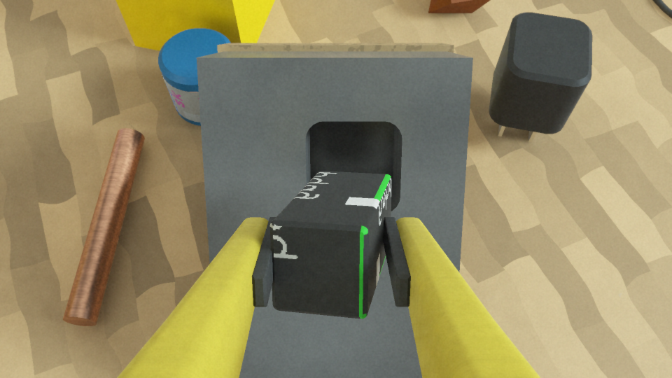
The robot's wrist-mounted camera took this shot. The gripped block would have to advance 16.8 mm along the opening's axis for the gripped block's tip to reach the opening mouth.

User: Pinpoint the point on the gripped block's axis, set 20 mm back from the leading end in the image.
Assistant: (336, 238)
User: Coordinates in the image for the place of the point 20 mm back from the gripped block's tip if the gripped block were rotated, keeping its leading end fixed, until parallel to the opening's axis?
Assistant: (356, 238)
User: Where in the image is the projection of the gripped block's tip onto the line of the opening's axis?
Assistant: (355, 186)
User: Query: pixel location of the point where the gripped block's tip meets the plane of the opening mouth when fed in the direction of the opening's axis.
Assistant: (352, 188)
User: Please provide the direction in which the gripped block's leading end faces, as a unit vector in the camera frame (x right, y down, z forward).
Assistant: [0.20, -0.27, 0.94]
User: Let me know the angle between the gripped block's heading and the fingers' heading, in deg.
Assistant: 12 degrees
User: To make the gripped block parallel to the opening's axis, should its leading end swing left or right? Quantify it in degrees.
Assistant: left, 11 degrees
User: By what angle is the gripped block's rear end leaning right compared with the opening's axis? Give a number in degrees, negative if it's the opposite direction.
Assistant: -11
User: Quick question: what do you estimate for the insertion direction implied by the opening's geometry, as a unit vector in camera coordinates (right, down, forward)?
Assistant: [0.01, -0.27, 0.96]
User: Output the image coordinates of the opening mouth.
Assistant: (353, 168)
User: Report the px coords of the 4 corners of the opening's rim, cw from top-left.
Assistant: (305, 121), (402, 121), (399, 214), (306, 213)
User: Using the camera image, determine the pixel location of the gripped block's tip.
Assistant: (354, 207)
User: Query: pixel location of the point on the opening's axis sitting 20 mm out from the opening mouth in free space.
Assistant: (355, 190)
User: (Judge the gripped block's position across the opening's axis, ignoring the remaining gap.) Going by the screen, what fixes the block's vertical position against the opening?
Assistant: Bring it higher
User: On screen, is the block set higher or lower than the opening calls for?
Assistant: lower
